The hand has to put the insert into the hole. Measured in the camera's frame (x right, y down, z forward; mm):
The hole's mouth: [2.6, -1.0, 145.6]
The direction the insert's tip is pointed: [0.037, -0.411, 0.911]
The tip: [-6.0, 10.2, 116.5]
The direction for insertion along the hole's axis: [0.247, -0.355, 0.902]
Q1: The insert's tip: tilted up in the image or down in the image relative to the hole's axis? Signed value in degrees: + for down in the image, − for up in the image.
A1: -3
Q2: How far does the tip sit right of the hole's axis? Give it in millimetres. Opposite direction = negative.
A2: -0.6
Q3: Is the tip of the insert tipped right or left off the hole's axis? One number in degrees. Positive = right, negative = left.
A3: -12
